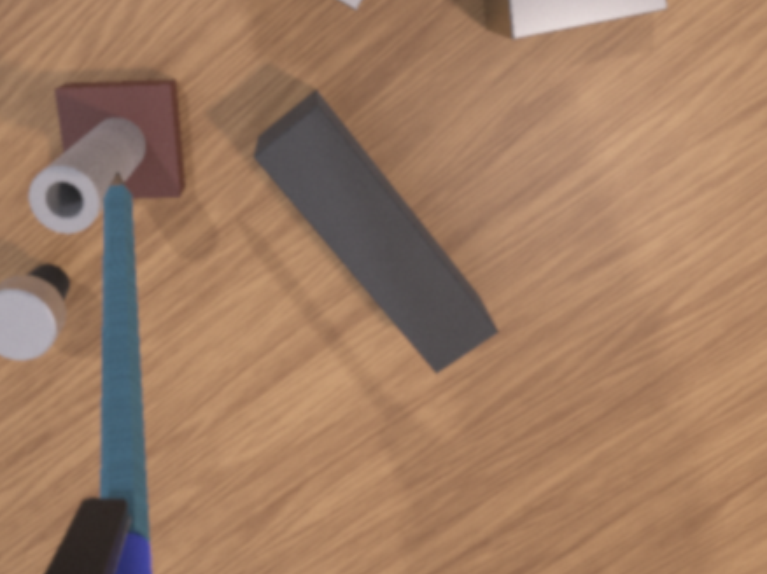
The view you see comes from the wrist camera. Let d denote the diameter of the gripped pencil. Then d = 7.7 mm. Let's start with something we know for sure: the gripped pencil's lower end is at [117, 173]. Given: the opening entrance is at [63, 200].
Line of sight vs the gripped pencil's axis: 26°
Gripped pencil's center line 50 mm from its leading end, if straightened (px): [70, 228]
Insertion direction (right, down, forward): [0.02, -0.37, 0.93]
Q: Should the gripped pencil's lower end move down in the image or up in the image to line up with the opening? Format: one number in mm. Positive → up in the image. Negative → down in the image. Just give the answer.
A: -9
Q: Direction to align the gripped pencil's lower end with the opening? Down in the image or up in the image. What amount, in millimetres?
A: Down, 9 mm
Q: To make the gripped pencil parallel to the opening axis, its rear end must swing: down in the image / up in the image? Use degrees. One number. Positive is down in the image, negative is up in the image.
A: -12
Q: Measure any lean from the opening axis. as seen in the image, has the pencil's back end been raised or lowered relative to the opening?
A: it's been lowered.
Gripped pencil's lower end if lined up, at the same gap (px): [60, 203]
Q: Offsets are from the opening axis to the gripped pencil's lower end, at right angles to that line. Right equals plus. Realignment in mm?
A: -17 mm
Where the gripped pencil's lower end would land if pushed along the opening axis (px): [119, 170]
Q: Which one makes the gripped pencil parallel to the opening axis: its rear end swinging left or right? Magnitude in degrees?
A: Left, 12°
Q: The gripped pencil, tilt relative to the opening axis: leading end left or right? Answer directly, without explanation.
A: Left
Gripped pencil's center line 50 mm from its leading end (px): [119, 266]
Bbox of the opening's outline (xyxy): [44, 182, 82, 218]
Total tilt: 17°
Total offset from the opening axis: 20 mm
